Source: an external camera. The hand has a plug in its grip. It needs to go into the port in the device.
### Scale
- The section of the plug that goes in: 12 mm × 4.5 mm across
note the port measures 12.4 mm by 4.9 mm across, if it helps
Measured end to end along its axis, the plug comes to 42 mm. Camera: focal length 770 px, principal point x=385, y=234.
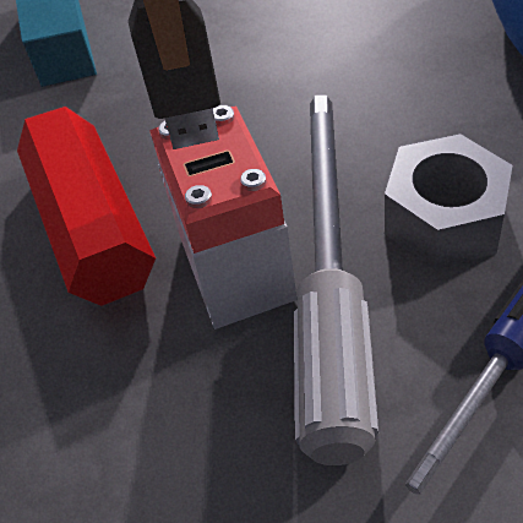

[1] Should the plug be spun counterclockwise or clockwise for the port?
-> Counterclockwise
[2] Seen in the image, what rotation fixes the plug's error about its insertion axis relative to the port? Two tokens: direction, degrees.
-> anticlockwise 6
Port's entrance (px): x=209, y=163
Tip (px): x=195, y=139
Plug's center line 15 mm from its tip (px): x=184, y=94
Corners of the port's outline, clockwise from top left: x=184, y=163, x=228, y=151, x=233, y=162, x=189, y=175
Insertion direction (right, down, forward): [-0.01, 0.64, 0.77]
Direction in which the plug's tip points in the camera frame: [-0.01, 0.64, 0.77]
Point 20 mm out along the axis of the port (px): x=196, y=106
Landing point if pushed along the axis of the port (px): x=202, y=170
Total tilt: 0°
